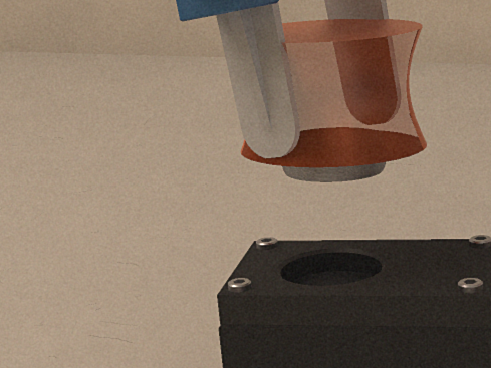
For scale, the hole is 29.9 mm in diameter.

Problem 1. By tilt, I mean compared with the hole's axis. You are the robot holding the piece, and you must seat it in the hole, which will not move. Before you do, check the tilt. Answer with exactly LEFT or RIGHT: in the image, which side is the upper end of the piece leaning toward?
RIGHT
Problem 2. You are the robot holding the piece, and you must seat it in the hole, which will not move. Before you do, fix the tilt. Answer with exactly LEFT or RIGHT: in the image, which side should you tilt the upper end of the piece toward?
LEFT
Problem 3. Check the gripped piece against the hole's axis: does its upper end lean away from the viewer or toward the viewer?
away
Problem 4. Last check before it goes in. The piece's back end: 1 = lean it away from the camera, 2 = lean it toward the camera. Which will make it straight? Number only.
2
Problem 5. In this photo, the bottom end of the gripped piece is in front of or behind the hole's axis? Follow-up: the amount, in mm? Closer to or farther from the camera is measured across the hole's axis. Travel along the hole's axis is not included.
in front, 3 mm
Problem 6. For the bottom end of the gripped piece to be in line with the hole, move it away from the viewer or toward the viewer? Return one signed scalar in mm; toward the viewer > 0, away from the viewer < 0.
-3
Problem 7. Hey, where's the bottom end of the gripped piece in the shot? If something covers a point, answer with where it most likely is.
(333, 171)
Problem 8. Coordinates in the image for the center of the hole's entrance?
(330, 266)
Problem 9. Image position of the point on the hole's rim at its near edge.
(331, 283)
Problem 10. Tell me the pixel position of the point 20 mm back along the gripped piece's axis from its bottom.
(330, 103)
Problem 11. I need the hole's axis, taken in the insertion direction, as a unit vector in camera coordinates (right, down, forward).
[0.12, 0.97, 0.21]
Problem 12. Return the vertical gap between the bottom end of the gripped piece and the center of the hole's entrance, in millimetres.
30 mm
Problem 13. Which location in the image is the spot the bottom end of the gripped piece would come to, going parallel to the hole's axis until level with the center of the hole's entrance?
(342, 268)
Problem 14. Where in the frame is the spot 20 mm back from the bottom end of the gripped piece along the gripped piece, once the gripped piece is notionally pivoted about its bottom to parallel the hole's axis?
(327, 104)
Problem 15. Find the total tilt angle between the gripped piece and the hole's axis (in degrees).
4°
